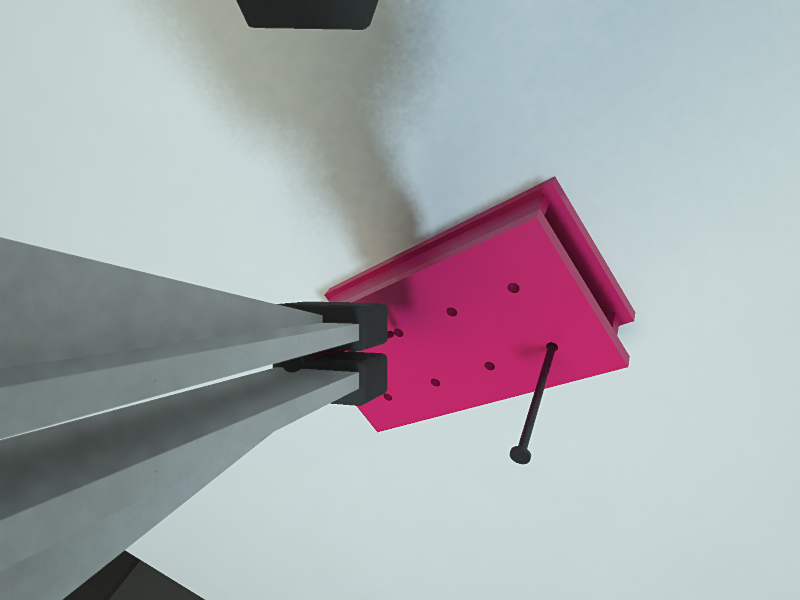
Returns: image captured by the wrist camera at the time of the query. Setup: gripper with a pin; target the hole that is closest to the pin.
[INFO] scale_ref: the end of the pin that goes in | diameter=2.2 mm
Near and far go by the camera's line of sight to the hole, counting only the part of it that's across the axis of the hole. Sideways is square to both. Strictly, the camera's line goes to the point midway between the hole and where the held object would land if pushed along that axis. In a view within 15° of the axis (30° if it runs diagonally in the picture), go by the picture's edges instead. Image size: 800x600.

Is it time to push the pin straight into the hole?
No. Swing the pin's tail end 13.5° to the right and 28.6° further from the camera, pivoting on its leading end. Shift the pin 1.0 mm to the right and 1.5 mm further from the camera. Then slide it straight in.

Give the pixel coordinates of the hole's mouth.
(398, 332)

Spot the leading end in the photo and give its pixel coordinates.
(394, 333)

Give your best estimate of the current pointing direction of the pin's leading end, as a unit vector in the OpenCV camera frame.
[0.34, -0.03, 0.94]

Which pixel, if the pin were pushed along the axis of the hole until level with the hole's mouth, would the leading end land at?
(397, 328)

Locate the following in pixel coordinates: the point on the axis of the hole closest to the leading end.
(395, 338)

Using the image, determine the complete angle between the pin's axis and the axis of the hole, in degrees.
31.4°

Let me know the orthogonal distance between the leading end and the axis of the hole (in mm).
1.8 mm
